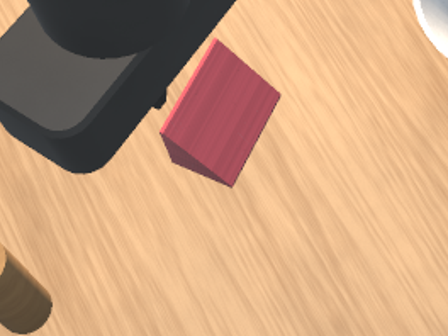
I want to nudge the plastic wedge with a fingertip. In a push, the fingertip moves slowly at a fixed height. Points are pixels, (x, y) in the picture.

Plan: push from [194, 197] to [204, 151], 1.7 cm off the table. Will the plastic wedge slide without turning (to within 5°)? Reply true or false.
true
